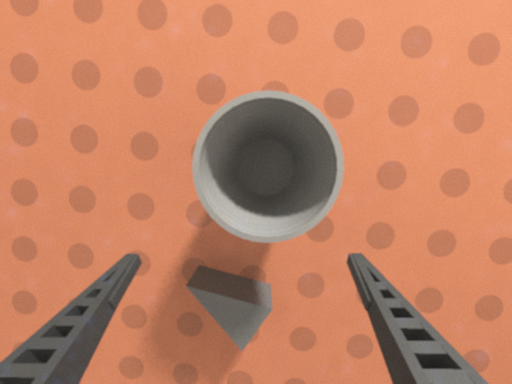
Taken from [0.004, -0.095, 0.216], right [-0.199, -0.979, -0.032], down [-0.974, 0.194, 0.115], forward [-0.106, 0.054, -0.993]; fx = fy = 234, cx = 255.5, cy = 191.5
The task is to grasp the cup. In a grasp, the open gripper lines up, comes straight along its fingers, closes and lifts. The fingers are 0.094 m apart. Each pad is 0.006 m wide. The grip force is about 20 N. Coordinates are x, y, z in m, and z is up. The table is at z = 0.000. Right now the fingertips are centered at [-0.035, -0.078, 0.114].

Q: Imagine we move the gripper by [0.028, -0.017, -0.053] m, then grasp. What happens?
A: It's held firmly, and lifts cleanly.

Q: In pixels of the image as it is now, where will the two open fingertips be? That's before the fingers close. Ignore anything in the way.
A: [195, 182] and [336, 180]
